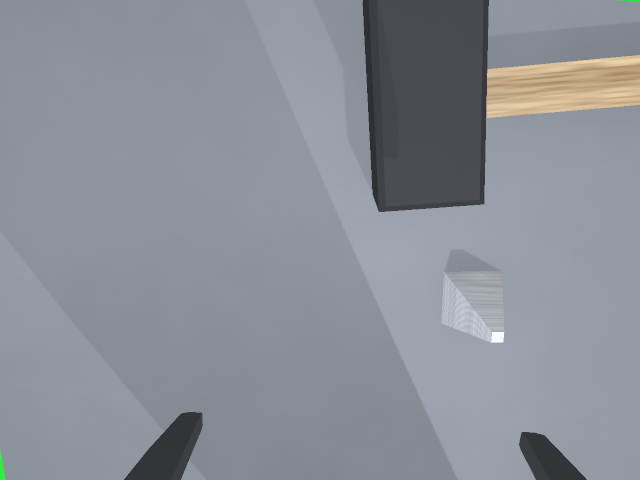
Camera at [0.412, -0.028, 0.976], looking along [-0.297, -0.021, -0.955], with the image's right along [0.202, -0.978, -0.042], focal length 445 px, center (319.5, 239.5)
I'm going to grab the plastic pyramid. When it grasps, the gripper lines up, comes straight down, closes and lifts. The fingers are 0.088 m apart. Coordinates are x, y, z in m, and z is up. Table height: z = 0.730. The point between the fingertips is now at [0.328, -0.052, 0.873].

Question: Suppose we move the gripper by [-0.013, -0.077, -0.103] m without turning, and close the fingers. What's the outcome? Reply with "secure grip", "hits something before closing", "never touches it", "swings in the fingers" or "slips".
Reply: secure grip
